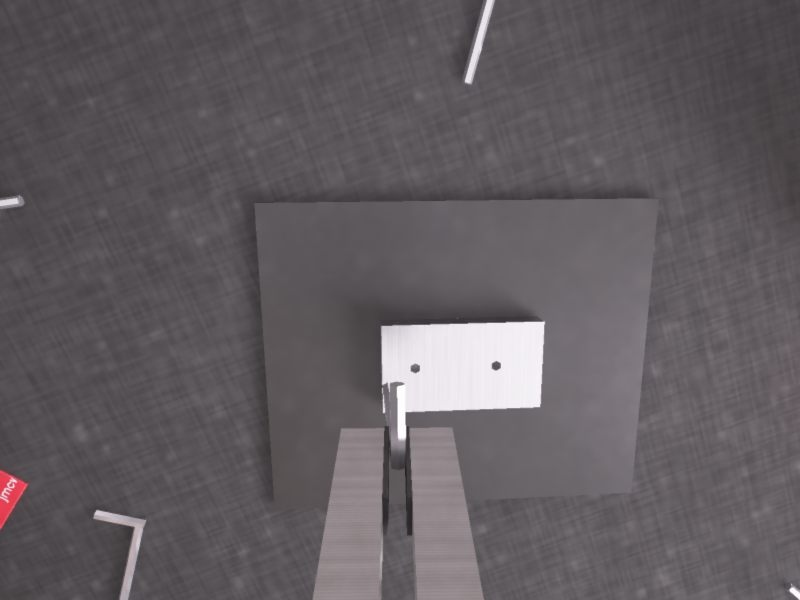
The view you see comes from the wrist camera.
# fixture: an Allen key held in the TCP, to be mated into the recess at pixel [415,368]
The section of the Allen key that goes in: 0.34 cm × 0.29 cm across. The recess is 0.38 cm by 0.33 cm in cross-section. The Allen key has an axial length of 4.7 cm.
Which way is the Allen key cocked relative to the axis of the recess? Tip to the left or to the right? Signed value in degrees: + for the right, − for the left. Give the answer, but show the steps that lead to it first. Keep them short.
Tip at (387, 387)
30 mm back along its center line: (393, 429)
If it were straight, that would be at (393, 435)
The difference has a component of 1.6 px to the right
At about 4.33 px/mm, that's 1.6 / 4.33 = 0.4 mm
Its back end leans asin(0.4 / 30) = 1° that way, so its tip points to the left
So: -1
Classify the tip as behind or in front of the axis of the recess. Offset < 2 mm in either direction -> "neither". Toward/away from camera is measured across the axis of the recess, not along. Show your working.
Tip at (387, 387), recess at (415, 368)
Gap along the axis ≈ 28.2 mm
Pushed straight in, it lands at (384, 356)
Its miss has a component of 18.1 px toward the viewer
Scale that way ≈ 2.79 px/mm
Offset = 18.1 / 2.79 = 6.5 mm
So: In front
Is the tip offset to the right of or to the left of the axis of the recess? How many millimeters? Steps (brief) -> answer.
Tip at (387, 387), recess at (415, 368)
Gap along the axis ≈ 28.2 mm
Pushed straight in, it lands at (384, 356)
Its miss has a component of 28.3 px to the left
Scale that way ≈ 2.94 px/mm
Offset = 28.3 / 2.94 = 9.6 mm
So: Left, 9.6 mm
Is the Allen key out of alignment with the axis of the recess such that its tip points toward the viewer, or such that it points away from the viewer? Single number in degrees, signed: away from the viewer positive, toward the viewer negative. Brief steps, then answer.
If it were straight, the Allen key would be seen about 22° from end-on
It's seen about 19° from end-on
Its back end leans 22 - 19 = 3° toward the viewer, so its tip points away from the viewer
So: 3
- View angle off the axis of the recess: 20°
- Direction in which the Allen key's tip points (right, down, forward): [-0.07, -0.16, 0.98]
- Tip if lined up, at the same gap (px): (424, 401)
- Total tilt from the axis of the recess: 3°
